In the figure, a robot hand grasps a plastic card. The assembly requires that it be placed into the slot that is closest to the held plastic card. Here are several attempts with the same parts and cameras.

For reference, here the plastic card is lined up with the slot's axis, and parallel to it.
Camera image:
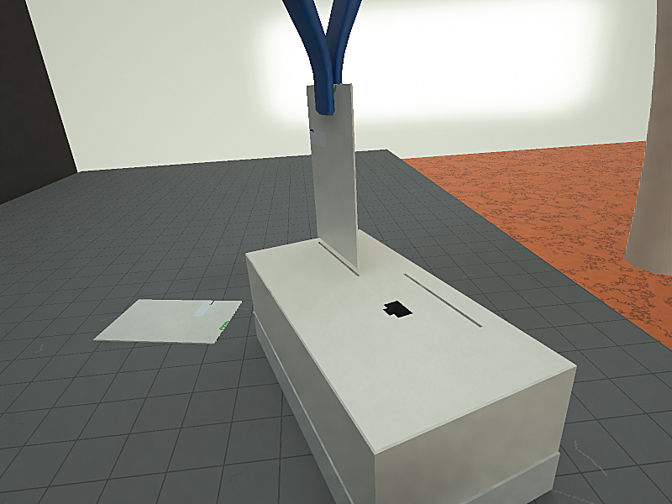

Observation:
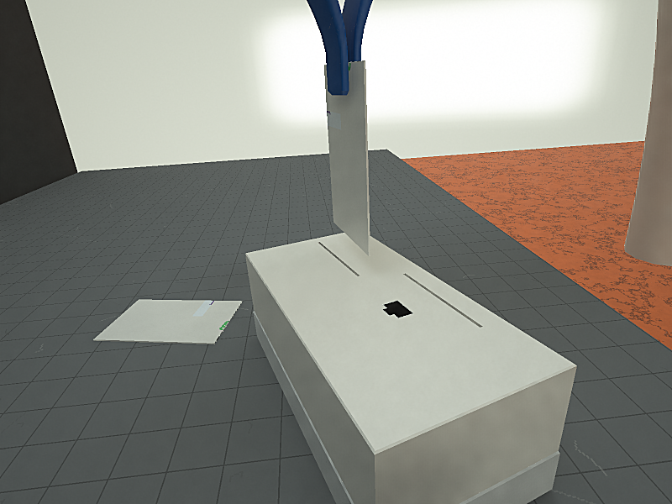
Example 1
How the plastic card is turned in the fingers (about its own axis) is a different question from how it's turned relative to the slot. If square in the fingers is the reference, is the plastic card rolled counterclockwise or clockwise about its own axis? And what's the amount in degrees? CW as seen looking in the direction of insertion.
Clockwise, 7 deg

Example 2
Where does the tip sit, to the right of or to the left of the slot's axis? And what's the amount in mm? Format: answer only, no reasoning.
Right, 7.9 mm

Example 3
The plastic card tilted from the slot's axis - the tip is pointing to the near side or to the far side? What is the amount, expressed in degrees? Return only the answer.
Far side, 1 deg

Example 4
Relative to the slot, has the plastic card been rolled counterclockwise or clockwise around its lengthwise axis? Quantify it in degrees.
Clockwise, 6 deg

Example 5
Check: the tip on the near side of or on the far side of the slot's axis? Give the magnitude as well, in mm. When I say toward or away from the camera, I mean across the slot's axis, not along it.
Near side, 2.9 mm

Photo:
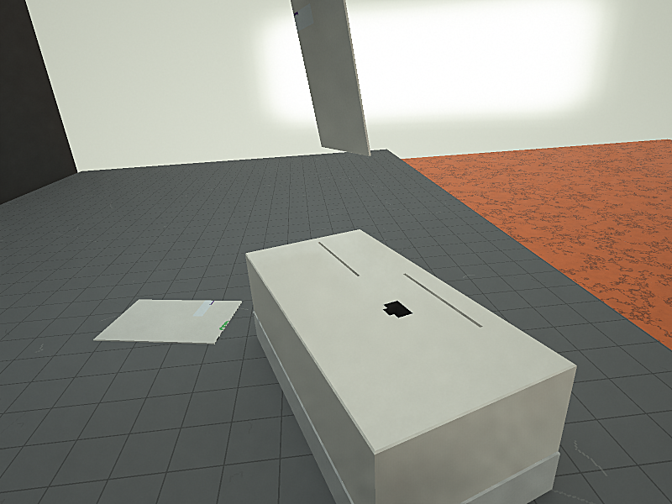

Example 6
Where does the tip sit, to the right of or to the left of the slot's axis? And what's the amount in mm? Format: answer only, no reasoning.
Right, 6.4 mm

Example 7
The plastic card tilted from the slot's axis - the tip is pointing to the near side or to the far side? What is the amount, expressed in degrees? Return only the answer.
Far side, 1 deg

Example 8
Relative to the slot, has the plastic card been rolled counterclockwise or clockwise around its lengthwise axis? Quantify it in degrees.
0 deg

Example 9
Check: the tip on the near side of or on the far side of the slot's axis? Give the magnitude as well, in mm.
Near side, 9.0 mm

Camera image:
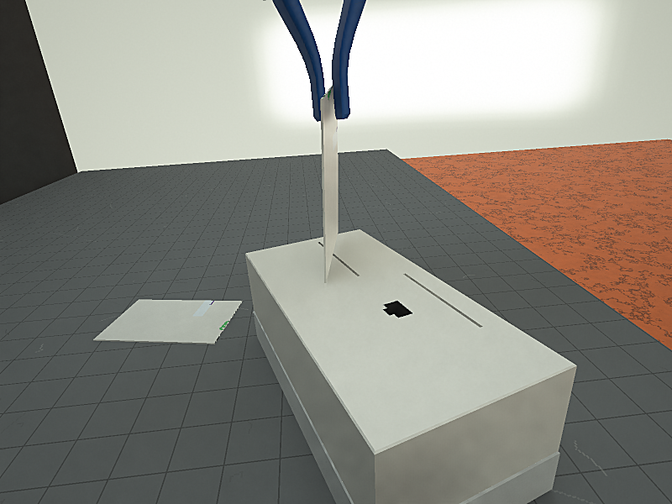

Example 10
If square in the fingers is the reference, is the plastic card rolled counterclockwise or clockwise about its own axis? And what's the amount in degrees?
Clockwise, 20 deg

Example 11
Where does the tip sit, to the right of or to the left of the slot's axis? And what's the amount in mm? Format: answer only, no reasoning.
Left, 2.6 mm

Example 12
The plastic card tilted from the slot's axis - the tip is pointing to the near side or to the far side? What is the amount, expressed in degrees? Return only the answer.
Far side, 7 deg

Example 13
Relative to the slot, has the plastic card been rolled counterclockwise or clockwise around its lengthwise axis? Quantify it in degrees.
Clockwise, 31 deg

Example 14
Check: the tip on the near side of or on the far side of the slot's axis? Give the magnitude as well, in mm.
Near side, 4.7 mm

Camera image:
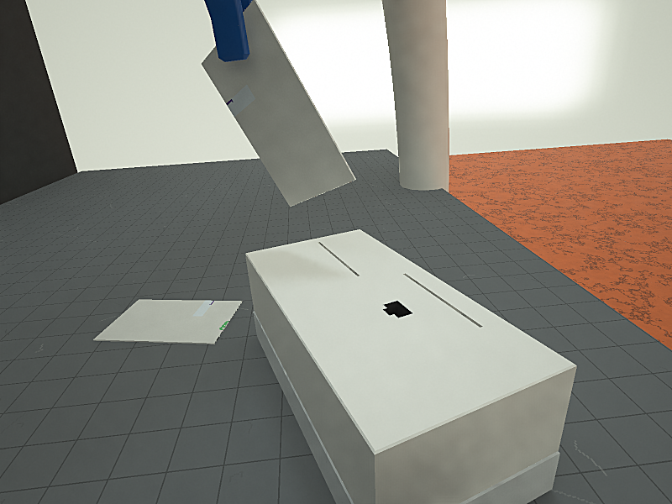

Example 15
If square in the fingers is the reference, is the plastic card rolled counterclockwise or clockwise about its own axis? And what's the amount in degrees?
Clockwise, 12 deg

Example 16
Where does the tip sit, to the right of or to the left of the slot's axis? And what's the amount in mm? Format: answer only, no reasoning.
Left, 6.8 mm

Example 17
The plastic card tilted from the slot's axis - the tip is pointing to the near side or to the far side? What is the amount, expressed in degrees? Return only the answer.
Near side, 6 deg

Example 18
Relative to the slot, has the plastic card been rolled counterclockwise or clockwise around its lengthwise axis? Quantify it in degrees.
Counterclockwise, 26 deg

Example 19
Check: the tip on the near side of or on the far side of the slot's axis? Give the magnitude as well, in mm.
Near side, 2.4 mm

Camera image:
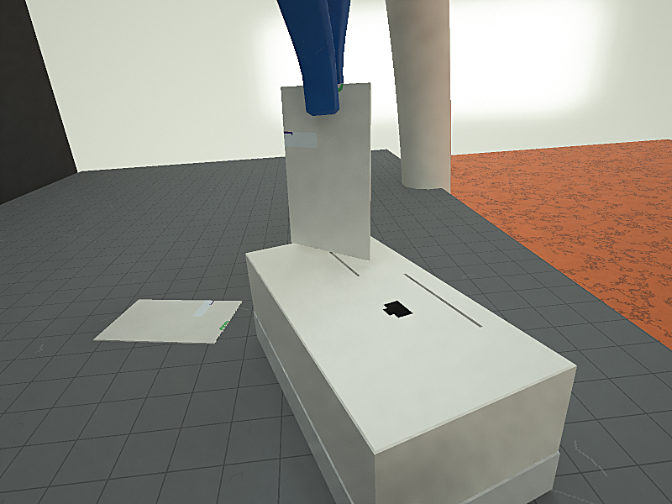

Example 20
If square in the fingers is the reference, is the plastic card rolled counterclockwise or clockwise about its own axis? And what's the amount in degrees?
Clockwise, 11 deg

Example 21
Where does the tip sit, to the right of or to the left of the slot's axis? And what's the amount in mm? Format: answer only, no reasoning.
Left, 4.5 mm

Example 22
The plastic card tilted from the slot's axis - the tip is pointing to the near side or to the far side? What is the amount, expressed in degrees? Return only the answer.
Near side, 2 deg

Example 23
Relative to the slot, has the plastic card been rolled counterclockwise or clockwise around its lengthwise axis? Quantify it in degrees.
Counterclockwise, 30 deg

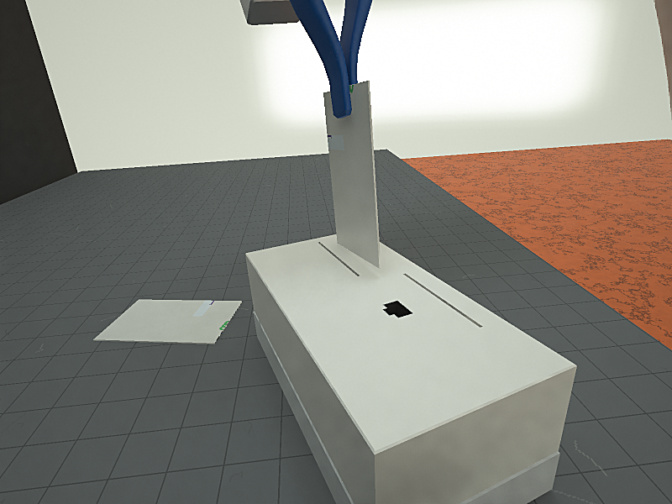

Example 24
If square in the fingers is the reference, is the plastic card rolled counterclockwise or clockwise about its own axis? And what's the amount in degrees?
0 deg

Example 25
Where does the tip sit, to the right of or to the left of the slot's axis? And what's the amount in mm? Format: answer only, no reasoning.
Right, 11.2 mm

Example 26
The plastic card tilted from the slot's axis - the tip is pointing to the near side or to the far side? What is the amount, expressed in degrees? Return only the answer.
Near side, 5 deg

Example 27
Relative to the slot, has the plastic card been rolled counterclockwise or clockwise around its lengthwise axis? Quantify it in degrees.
Clockwise, 1 deg

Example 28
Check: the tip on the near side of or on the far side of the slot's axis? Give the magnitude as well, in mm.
Near side, 3.6 mm
